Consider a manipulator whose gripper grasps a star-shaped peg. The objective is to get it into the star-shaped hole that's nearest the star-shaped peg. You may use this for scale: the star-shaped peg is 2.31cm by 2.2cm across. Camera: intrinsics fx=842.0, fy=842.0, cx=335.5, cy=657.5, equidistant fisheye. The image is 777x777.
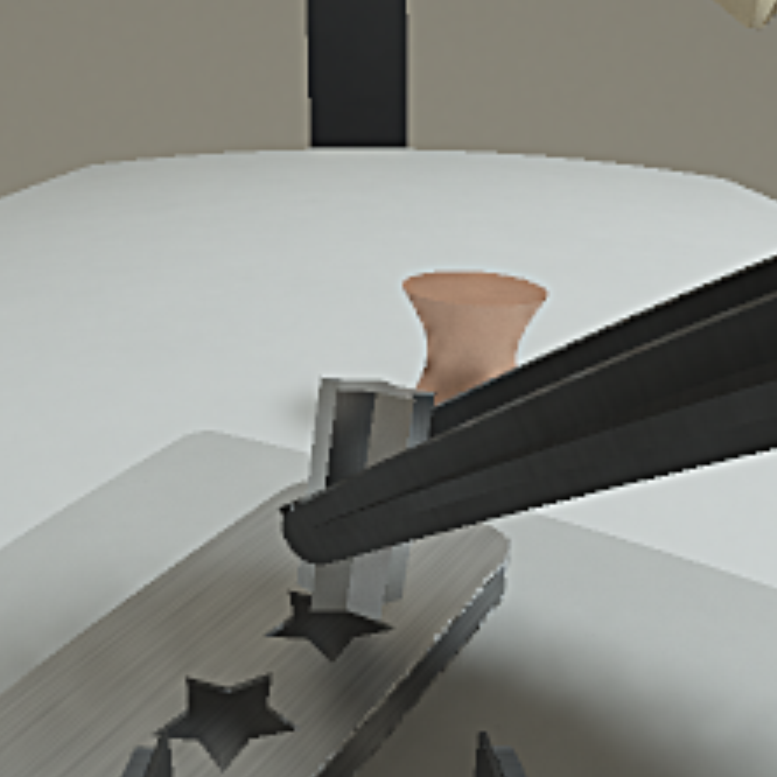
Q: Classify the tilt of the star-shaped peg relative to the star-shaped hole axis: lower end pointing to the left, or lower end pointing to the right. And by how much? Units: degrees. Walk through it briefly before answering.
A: Lower end at [348, 597]
30 mm back along its center line: [367, 461]
If it were straight, that would be at [346, 471]
The difference has a component of 21.6 px to the right
At about 5.09 px/mm, that's 21.6 / 5.09 = 4.2 mm
Its rear end leans asin(4.2 / 30) = 8° that way, so its lower end points to the left
Answer: Left, 8 deg

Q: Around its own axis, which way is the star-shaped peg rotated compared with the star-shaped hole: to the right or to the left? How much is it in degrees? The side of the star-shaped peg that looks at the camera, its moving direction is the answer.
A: Right, 28 deg

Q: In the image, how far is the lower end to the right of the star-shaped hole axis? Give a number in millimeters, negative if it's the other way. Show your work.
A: Lower end at [348, 597], star-shaped hole at [329, 619]
Gap along the axis ≈ 7.8 mm
Pushed straight in, it lands at [348, 627]
Its miss has a component of 19.1 px to the right
Scale that way ≈ 4.55 px/mm
Offset = 19.1 / 4.55 = 4.2 mm
Answer: 4.2

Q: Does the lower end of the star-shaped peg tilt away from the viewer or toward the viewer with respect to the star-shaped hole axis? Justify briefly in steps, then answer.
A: If it were straight, the star-shaped peg would be seen about 55° from end-on
It's seen about 67° from end-on
Its rear end leans 67 - 55 = 12° away from the viewer, so its lower end points toward the viewer
Answer: Toward
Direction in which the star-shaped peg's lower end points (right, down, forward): [-0.12, 0.88, 0.45]
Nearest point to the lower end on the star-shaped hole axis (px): [328, 590]
